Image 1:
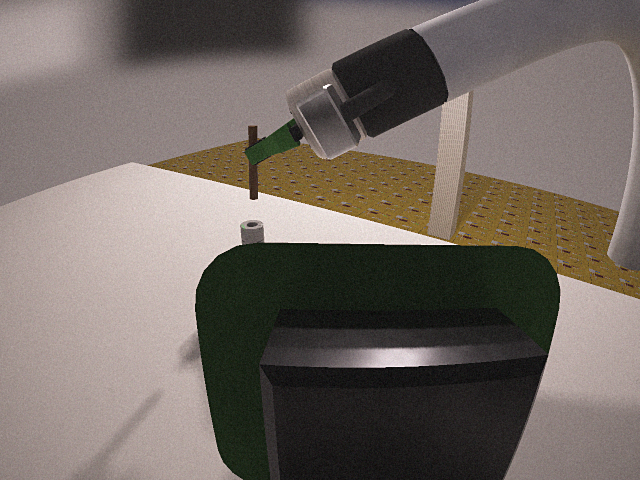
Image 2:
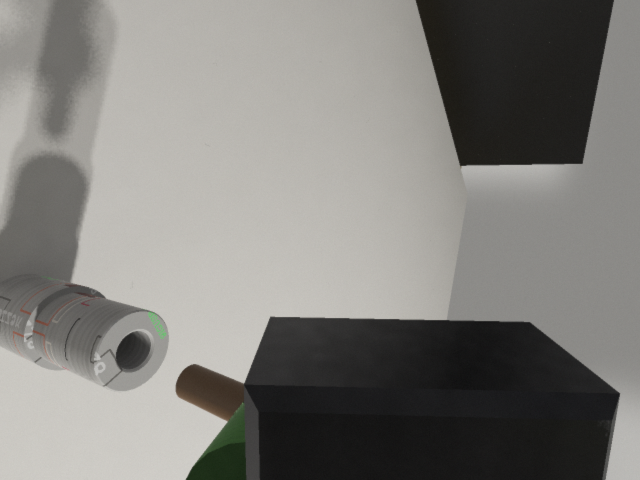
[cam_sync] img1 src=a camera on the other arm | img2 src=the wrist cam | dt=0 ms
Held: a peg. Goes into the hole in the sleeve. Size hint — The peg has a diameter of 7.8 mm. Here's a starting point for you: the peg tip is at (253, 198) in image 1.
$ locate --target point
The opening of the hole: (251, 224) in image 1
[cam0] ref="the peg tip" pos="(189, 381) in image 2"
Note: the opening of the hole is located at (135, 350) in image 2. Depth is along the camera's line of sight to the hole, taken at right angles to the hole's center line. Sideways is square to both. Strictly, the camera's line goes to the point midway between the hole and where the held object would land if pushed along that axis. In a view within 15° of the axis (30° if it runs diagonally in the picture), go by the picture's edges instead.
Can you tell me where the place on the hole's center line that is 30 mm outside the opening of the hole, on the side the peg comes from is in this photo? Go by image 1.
(249, 193)
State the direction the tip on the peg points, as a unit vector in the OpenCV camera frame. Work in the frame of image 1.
[-0.04, 0.91, 0.41]
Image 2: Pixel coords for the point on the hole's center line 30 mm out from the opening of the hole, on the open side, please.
(216, 380)
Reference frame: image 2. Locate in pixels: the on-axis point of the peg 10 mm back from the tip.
(221, 395)
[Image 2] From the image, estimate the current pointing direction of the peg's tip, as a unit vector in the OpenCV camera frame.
[-0.85, -0.11, 0.52]
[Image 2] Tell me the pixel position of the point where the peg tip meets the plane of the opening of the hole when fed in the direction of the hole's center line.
(122, 355)
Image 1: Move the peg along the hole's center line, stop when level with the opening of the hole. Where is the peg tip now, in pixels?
(255, 224)
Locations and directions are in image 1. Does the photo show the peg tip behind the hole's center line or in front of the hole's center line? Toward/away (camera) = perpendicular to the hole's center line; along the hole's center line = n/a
In front
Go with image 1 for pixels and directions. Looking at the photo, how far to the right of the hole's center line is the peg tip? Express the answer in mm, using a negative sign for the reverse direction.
3.5
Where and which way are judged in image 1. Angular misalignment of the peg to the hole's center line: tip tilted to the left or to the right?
Left
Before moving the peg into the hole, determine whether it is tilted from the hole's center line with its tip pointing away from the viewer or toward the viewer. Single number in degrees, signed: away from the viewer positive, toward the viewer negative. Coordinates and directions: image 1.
-1
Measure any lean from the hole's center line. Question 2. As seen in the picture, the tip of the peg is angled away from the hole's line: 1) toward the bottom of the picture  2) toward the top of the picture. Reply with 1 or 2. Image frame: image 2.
2
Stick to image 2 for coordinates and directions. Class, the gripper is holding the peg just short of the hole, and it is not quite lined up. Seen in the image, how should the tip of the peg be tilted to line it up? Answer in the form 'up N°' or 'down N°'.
down 2°
